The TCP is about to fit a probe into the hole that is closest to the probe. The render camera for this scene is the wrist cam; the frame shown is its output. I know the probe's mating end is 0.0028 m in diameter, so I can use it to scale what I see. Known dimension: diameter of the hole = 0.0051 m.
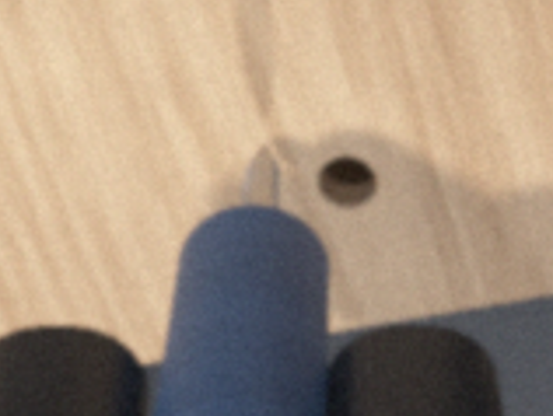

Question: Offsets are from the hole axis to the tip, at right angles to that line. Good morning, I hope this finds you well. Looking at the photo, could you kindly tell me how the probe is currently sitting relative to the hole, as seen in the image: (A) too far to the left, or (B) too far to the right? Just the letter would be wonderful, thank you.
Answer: A
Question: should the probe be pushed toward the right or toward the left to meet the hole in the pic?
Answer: toward the right
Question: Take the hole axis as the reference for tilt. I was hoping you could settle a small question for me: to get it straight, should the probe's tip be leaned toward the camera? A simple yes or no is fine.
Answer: Yes
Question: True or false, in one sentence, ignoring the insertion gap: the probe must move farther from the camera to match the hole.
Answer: True, it must move farther from the camera.
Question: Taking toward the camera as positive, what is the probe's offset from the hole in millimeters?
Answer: 3 mm
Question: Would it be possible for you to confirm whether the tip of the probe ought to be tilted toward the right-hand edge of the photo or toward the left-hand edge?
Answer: It ought to be tilted toward the right-hand edge.
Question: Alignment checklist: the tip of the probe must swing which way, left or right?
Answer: right
